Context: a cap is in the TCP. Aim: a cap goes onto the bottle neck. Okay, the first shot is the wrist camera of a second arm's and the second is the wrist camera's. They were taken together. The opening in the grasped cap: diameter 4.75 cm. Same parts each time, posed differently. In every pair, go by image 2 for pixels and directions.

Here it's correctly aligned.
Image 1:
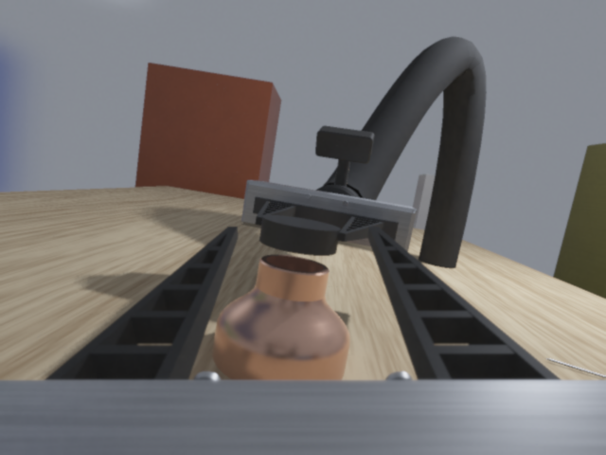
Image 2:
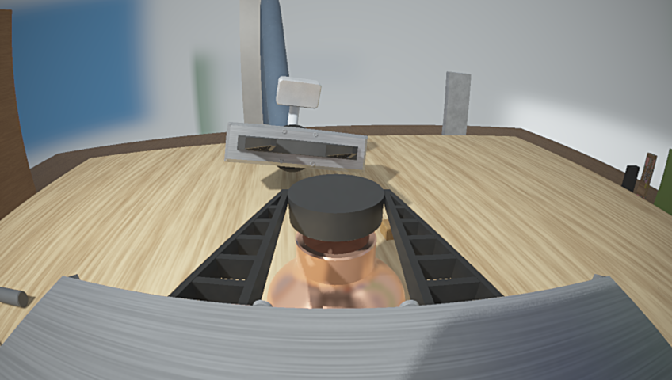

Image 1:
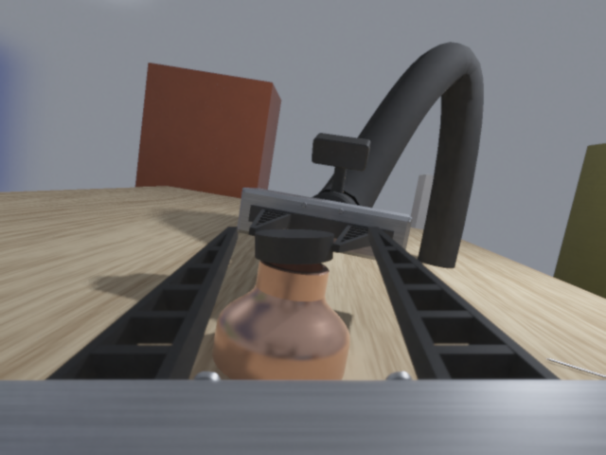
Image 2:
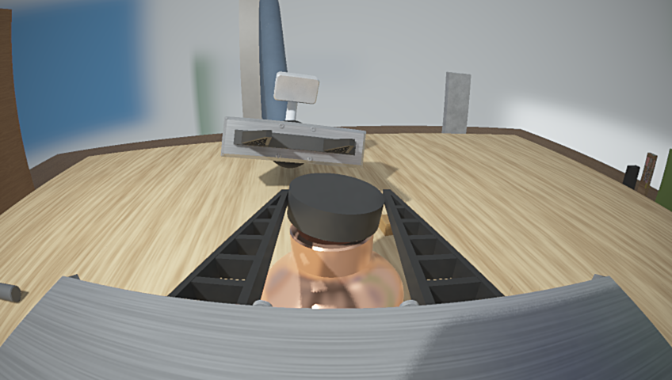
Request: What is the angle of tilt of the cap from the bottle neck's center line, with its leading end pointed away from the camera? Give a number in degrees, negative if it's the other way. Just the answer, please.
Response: 1

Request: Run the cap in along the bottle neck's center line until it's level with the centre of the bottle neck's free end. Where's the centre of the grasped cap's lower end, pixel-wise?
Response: [333, 223]

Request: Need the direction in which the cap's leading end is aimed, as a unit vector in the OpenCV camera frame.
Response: [-0.14, 0.91, 0.40]

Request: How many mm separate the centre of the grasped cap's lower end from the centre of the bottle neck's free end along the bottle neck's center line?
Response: 5 mm

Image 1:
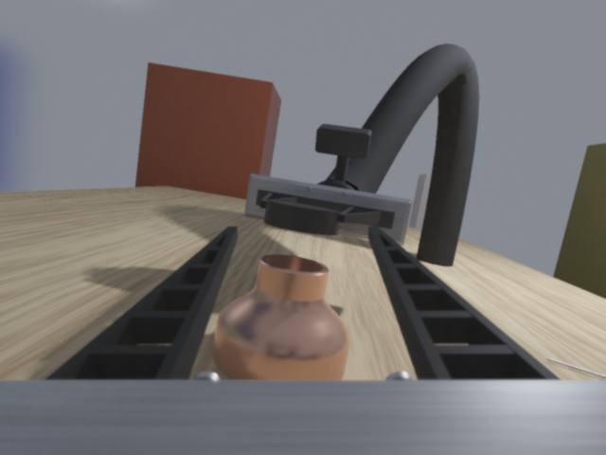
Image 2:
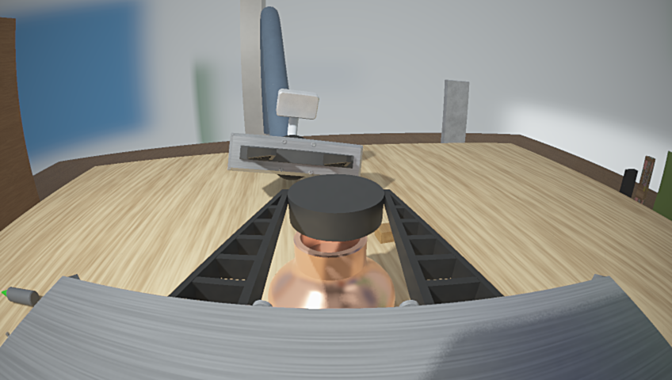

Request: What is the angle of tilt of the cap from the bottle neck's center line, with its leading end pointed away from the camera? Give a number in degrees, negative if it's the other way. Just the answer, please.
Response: 2

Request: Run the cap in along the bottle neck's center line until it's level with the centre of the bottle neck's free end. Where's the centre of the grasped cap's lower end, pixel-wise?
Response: [336, 249]

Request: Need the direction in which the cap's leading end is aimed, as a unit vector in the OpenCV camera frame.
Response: [0.00, 0.92, 0.40]

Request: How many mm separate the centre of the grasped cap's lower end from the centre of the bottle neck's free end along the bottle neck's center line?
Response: 21 mm

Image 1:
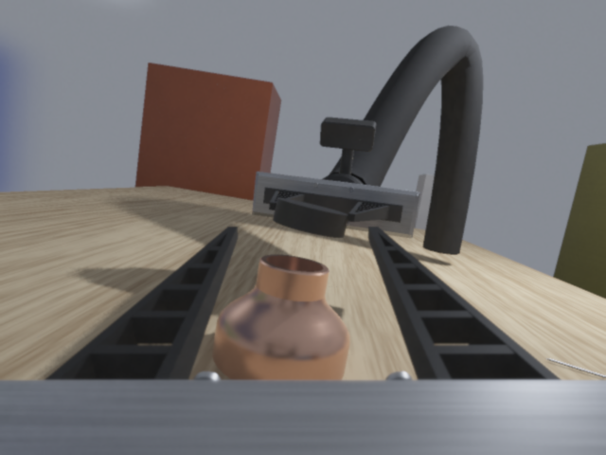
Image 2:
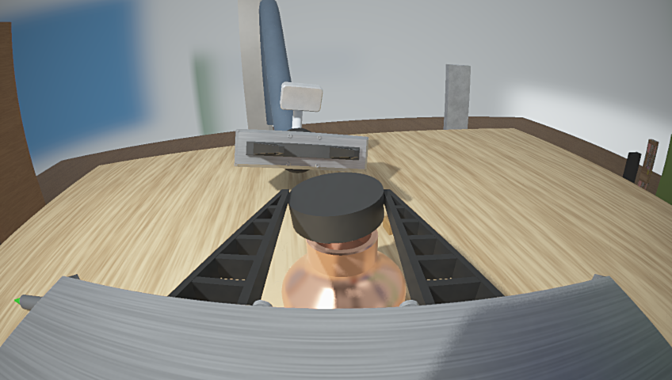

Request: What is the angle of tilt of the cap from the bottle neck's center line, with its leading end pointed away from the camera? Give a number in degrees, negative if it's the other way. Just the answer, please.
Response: 2

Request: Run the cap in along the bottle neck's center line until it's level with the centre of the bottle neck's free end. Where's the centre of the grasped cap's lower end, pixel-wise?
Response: [339, 249]

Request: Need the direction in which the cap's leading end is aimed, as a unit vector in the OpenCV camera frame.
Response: [0.11, 0.89, 0.44]

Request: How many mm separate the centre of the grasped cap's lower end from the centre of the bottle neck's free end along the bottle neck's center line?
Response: 22 mm

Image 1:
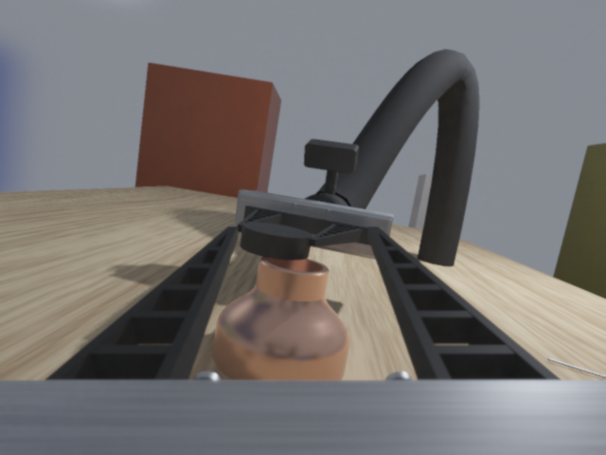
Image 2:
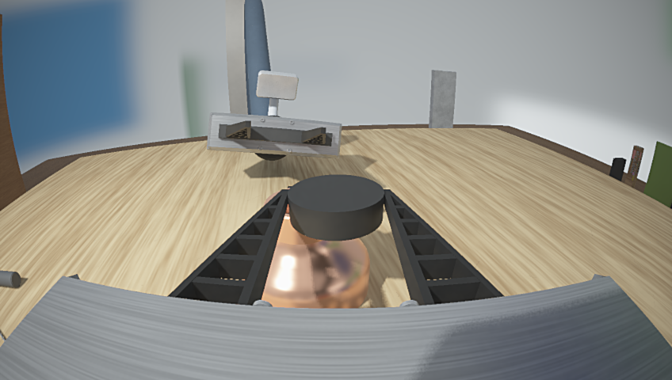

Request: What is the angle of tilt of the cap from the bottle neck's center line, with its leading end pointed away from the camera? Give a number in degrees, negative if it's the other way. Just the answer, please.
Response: -1

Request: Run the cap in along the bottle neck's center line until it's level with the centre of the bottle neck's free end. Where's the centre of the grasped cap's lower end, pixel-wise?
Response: [336, 217]

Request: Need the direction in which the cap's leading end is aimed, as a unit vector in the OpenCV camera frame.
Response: [0.02, 0.92, 0.38]

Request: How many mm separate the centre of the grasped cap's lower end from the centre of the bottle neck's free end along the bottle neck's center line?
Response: 1 mm
